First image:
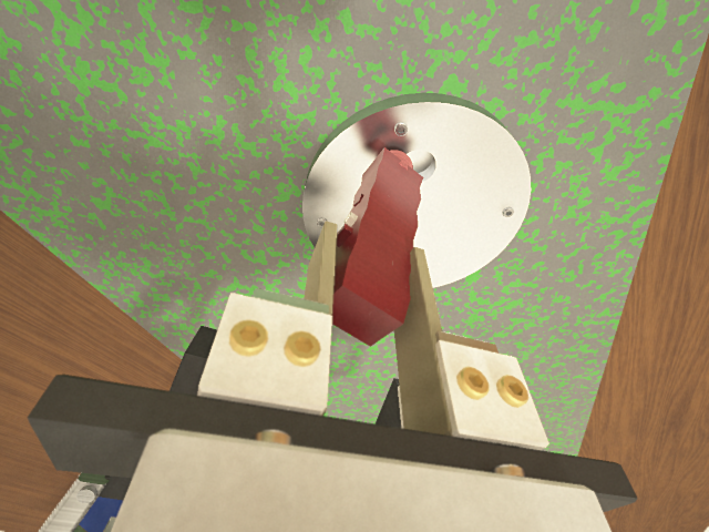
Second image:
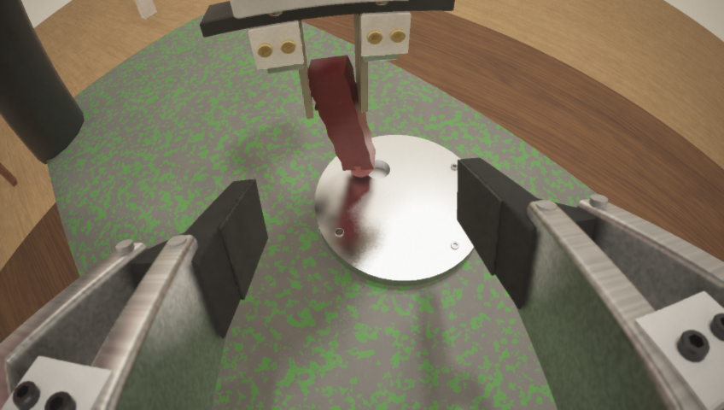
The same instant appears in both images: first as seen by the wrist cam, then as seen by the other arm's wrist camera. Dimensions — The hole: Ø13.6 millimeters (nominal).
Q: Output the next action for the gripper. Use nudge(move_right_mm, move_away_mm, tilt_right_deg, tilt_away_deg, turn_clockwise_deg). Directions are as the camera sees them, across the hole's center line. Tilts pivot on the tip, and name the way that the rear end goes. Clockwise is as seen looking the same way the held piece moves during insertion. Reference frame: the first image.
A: nudge(7.9, 4.6, 10, 5, 0)
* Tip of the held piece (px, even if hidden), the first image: [394, 166]
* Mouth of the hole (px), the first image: [417, 167]
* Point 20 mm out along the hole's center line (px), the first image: [424, 197]
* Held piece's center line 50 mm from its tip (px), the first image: [372, 255]
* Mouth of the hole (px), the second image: [378, 169]
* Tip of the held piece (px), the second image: [362, 167]
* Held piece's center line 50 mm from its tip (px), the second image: [339, 102]
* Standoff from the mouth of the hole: 4 mm
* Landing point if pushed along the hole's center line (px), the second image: [362, 172]
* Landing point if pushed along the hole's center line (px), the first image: [394, 161]
